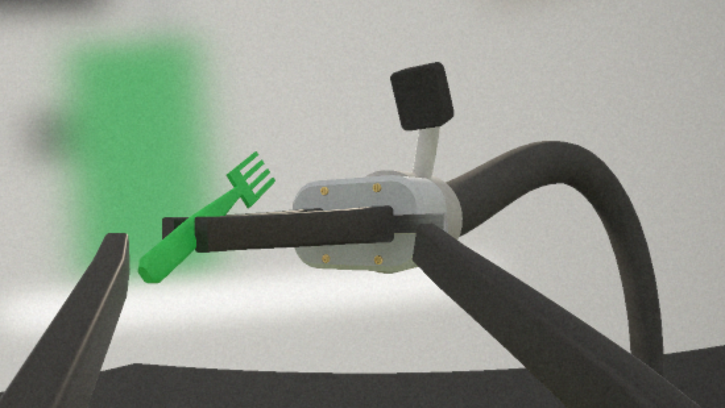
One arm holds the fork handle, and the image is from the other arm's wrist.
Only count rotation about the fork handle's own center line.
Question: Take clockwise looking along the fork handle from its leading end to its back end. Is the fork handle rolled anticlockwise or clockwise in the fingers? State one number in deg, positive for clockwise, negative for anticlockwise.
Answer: -18.8
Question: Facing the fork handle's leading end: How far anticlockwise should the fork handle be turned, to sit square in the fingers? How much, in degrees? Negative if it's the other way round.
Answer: -18.8
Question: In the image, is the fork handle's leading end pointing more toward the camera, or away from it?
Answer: Toward
